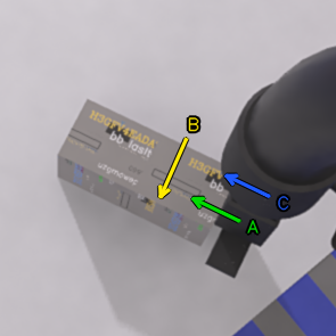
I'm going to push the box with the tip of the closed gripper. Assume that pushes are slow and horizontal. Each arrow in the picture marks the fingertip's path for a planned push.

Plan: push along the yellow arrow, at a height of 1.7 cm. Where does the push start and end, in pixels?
From (186, 139) to (160, 196)

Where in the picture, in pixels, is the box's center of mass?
(145, 174)

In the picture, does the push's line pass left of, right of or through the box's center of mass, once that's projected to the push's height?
Right of it

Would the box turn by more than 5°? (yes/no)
yes
